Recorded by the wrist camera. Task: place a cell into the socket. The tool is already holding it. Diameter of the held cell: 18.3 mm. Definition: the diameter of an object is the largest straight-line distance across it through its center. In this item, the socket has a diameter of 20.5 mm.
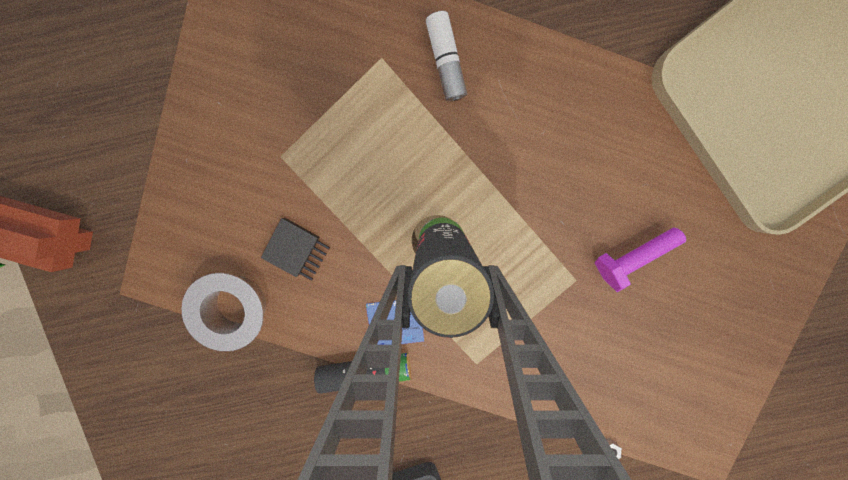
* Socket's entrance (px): (437, 240)
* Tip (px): (441, 240)
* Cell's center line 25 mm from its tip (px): (444, 254)
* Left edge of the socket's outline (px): (411, 240)
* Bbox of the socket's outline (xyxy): [411, 215, 462, 265]
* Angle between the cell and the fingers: 24°
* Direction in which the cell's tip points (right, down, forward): [0.01, -0.17, 0.99]
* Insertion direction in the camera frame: [0.00, -0.13, 0.99]
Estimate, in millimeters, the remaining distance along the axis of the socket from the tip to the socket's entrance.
Hard to tell when looking along the axis: about 0 to 4 mm. A side view would settle it.
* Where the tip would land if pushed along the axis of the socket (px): (441, 239)
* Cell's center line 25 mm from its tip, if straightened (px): (445, 252)
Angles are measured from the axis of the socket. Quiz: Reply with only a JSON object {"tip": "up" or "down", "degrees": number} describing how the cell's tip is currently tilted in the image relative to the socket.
{"tip": "up", "degrees": 2}
